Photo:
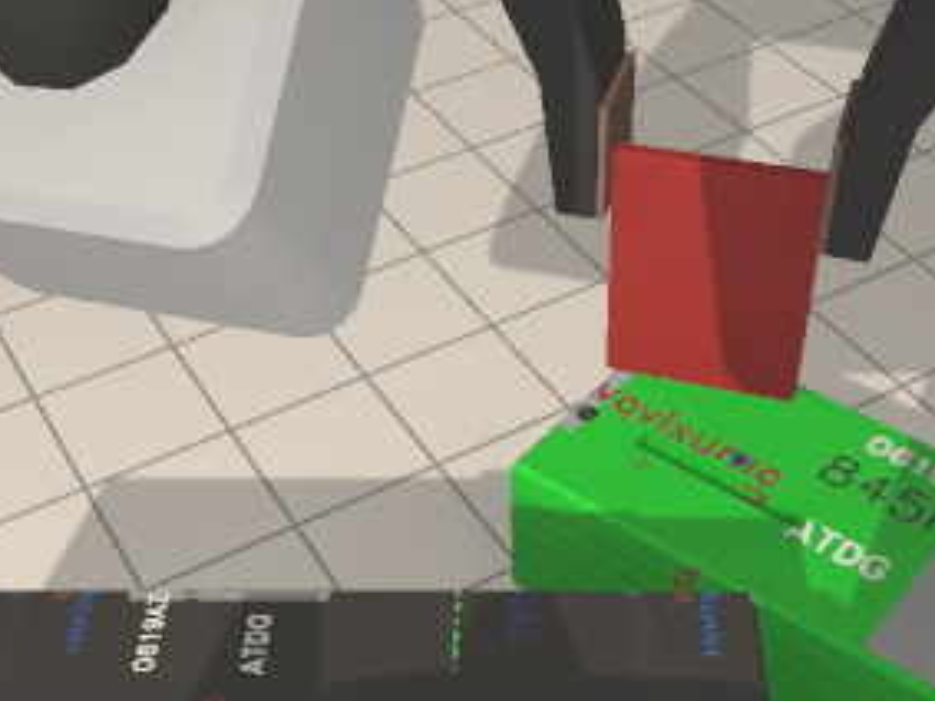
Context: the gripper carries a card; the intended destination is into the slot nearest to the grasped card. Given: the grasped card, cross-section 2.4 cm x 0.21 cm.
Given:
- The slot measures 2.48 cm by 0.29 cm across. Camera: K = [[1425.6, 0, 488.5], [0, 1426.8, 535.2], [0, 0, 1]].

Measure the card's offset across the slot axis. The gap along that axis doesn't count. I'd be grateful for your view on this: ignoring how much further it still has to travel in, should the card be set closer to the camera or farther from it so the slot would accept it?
closer
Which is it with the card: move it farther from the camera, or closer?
Move it closer to the camera, 9 mm.
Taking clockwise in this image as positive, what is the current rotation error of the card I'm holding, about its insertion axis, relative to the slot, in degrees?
-21°
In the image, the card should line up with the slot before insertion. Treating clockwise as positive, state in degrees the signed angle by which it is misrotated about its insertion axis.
-21°
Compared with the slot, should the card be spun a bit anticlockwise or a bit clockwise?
clockwise
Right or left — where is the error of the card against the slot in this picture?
Left
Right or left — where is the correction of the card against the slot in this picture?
Right
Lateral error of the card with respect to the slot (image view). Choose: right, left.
Left
